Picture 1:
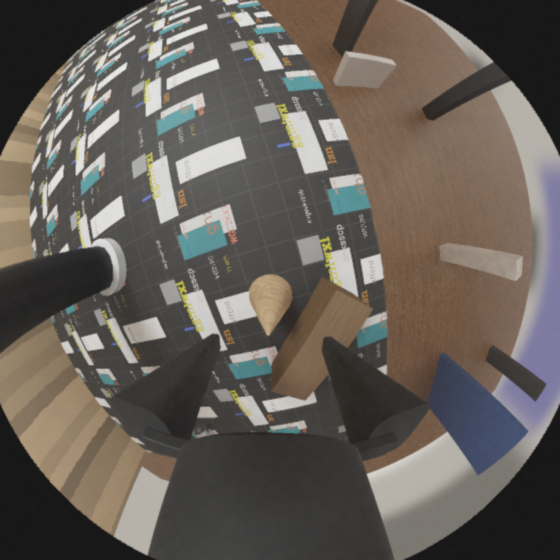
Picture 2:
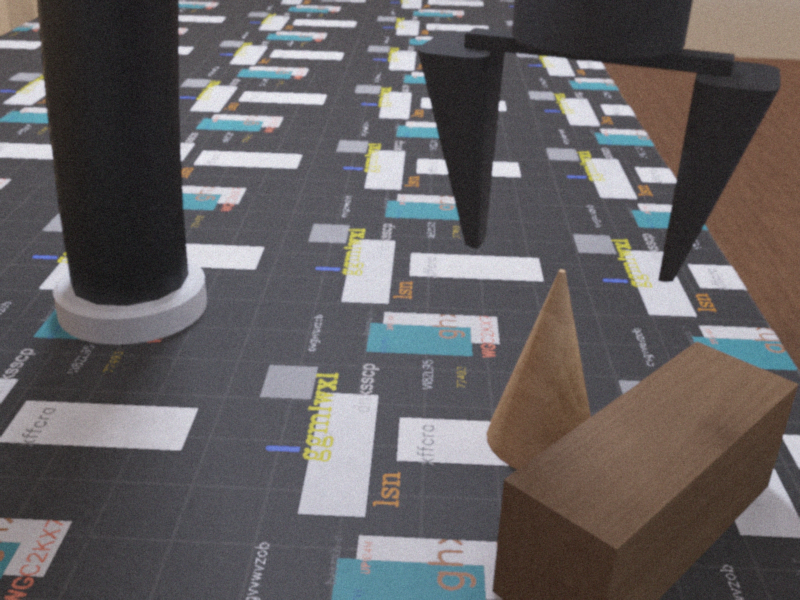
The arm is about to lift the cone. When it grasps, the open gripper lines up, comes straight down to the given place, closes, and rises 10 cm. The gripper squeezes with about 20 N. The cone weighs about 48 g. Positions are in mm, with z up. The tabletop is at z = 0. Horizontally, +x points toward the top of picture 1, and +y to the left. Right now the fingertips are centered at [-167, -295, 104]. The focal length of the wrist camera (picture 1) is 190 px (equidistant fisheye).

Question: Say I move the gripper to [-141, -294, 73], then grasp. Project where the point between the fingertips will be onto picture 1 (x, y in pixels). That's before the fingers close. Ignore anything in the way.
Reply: [270, 298]

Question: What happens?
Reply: The fingers miss it, and close on air.
